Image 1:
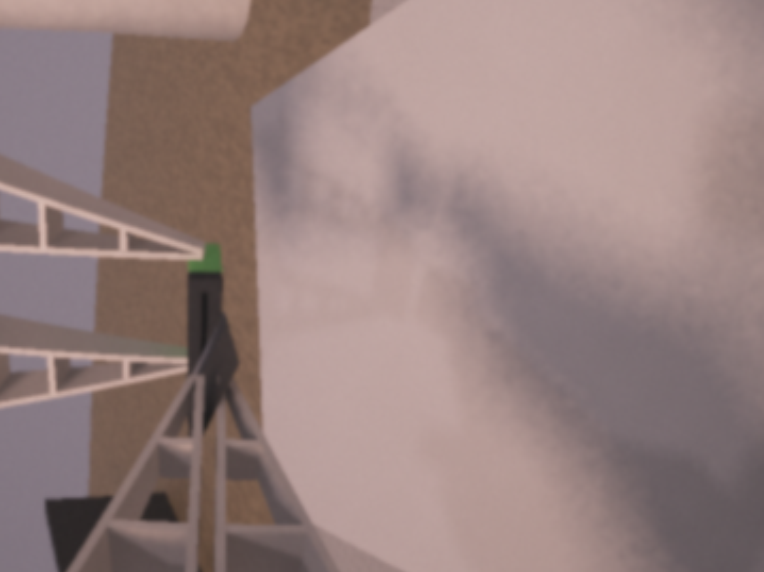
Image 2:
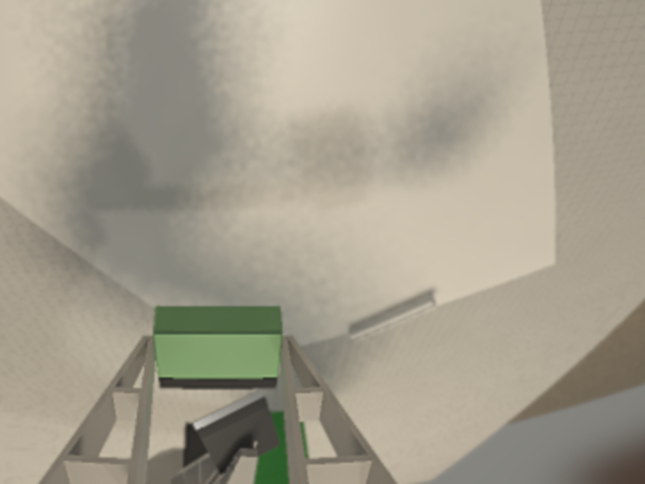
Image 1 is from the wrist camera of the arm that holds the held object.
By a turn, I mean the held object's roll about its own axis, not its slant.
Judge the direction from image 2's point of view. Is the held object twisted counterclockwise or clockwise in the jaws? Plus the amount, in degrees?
counterclockwise, 23°
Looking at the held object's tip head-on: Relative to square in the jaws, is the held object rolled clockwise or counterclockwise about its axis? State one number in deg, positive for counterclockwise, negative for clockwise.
23
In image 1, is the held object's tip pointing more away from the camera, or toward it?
away
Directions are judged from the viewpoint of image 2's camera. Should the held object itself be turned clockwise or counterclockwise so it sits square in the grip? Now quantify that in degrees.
clockwise, 23°
